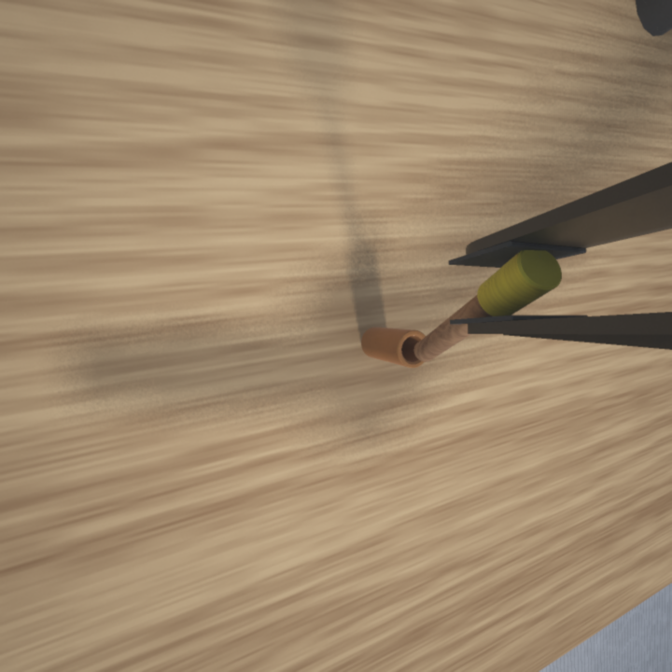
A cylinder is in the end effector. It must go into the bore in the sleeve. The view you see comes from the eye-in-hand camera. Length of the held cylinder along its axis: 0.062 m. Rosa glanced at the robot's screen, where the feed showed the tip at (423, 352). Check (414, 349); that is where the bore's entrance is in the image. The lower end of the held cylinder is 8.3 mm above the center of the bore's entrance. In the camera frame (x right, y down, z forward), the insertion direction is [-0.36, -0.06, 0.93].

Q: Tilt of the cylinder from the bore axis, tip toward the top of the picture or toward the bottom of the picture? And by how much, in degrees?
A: down, 22°

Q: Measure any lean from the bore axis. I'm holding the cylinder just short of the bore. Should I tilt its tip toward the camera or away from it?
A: Toward the camera.

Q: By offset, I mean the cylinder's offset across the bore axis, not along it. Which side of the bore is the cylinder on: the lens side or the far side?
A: the lens side

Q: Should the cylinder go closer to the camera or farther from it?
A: Farther
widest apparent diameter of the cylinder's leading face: 18 px
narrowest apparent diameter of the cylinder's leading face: 15 px
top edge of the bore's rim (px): (416, 336)
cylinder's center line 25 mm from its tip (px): (456, 328)
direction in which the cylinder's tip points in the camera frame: [-0.19, 0.35, 0.92]
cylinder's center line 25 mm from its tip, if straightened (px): (469, 360)
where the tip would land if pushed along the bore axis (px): (411, 350)
